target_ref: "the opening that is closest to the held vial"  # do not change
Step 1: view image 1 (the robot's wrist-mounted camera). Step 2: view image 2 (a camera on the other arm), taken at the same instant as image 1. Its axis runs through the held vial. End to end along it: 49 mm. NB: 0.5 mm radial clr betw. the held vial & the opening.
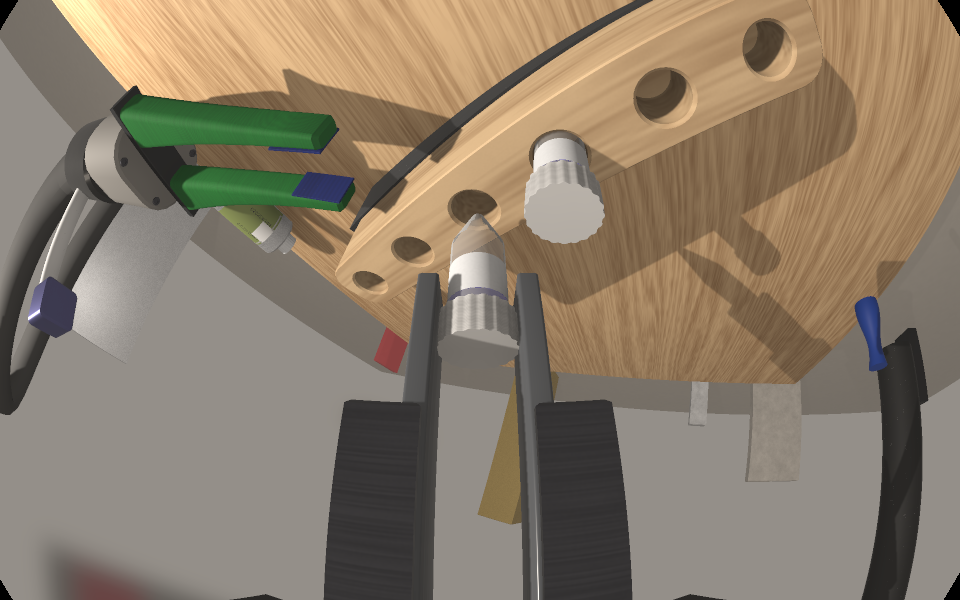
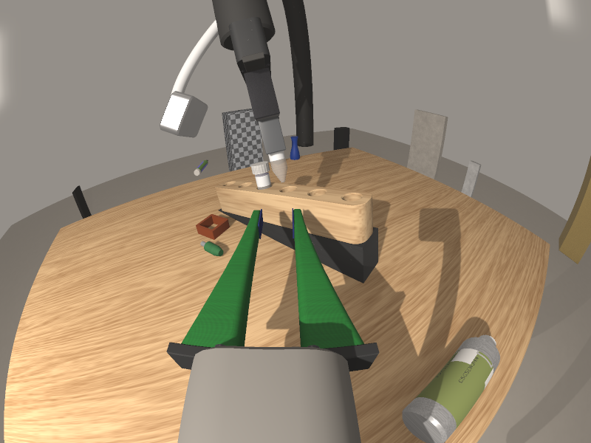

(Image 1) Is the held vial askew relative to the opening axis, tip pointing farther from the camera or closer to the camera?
Farther
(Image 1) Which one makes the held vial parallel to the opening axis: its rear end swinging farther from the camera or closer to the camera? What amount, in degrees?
Farther, 4°
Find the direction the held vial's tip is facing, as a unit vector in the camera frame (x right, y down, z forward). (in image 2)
[0.23, 0.92, 0.31]
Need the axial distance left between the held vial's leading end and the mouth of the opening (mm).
8 mm
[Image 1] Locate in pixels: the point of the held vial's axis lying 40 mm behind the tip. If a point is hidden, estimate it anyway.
[477, 319]
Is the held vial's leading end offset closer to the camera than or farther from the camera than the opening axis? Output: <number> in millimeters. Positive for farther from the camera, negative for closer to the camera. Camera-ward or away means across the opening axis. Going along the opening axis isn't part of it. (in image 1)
-4
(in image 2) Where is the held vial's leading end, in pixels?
[283, 182]
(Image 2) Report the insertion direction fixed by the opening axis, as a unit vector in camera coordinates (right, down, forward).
[0.16, 0.88, 0.44]
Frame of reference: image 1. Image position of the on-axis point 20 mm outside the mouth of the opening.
[464, 251]
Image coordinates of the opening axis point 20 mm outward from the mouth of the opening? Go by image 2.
[284, 170]
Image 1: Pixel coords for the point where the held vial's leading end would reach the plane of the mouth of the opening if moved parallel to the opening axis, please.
[481, 203]
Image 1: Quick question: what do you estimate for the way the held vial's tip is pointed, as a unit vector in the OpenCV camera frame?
[0.00, -0.80, 0.60]
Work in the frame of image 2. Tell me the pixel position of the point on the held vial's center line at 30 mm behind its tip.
[276, 154]
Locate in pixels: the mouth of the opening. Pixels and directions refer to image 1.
[474, 210]
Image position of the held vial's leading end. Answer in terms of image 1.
[477, 218]
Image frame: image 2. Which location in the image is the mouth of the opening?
[288, 189]
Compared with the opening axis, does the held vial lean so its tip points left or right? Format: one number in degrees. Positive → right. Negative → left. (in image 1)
-7
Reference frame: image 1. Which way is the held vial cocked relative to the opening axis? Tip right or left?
Left
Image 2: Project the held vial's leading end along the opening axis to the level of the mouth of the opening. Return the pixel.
[284, 189]
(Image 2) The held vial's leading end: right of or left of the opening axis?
Left
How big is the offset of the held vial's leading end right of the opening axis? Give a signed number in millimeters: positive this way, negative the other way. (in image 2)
-4
